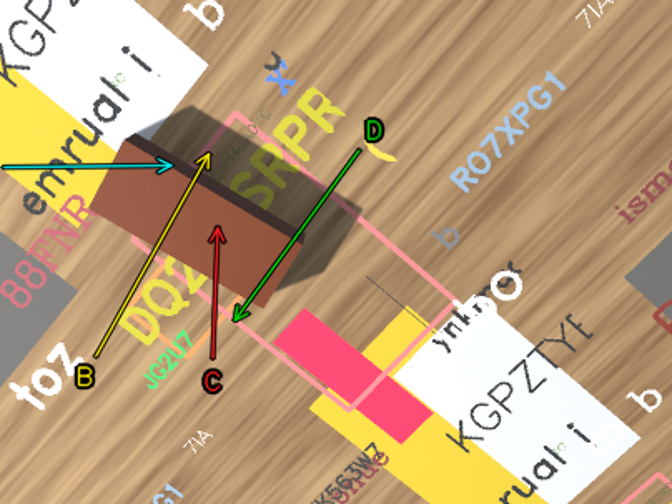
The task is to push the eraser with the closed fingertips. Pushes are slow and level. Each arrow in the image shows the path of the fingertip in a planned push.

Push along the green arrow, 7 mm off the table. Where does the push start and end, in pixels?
From (359, 150) to (235, 320)

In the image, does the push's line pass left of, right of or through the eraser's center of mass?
Right of it

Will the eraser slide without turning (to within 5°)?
No
